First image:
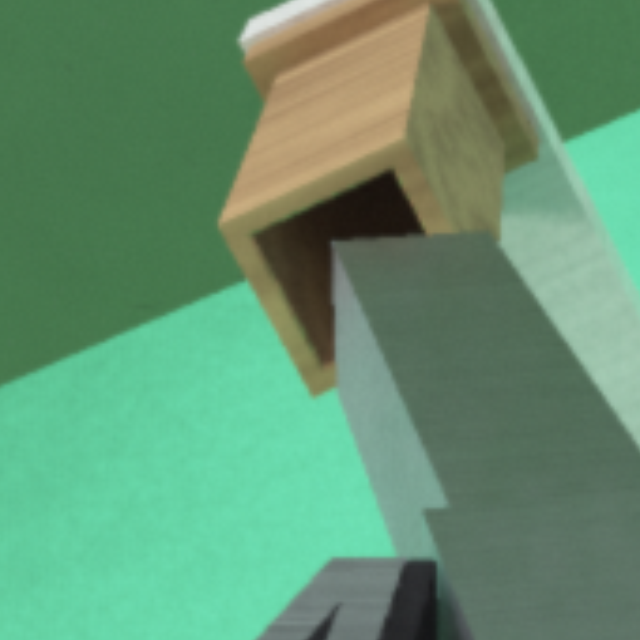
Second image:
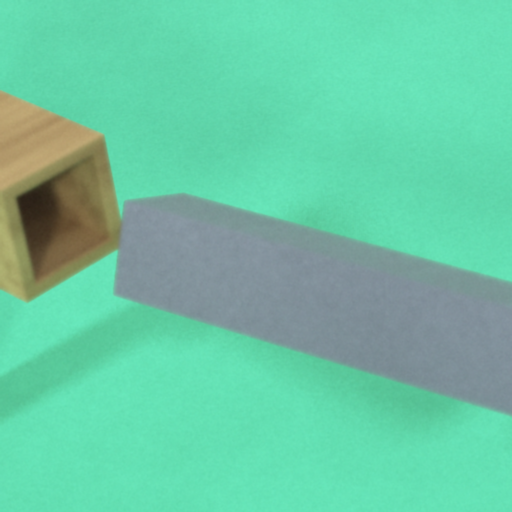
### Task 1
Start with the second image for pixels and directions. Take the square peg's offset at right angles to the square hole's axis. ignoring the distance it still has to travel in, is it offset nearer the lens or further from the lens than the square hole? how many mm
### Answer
further from the lens, 3.7 mm
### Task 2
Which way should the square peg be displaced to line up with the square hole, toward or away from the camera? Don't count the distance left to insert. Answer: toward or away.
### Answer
toward
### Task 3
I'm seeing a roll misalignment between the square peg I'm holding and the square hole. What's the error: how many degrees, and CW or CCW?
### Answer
25° CW
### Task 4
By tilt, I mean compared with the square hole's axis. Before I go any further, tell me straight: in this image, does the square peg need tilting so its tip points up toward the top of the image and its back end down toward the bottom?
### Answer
Yes
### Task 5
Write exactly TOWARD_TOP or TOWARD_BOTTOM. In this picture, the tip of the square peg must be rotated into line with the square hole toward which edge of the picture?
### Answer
TOWARD_TOP
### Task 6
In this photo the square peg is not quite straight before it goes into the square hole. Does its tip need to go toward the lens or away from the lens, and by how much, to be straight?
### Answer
Away from the lens, 8°
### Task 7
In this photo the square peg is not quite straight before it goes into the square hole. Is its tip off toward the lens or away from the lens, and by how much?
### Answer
Toward the lens, 8°
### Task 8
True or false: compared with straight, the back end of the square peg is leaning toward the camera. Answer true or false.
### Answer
false
